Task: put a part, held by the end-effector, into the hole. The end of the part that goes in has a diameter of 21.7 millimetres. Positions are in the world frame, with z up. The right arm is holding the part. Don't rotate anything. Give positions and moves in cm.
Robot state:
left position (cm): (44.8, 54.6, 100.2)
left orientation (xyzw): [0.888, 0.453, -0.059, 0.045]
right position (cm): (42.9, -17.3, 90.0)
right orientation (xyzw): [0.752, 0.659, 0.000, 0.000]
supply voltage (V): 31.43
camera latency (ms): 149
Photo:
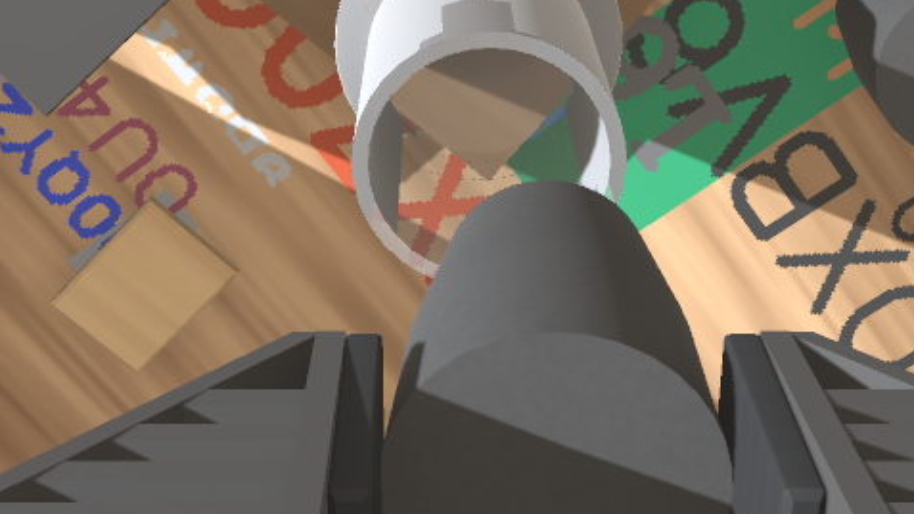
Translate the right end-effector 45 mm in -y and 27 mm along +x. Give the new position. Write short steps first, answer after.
Now at (42.9, -17.3, 90.0)
Move by (2.7, -4.5, 0.0)
x: 42.9 + 2.7 = 45.6
y: -17.3 - 4.5 = -21.8
z: 90.0 + 0.0 = 90.0
Final answer: (45.6, -21.8, 90.0)
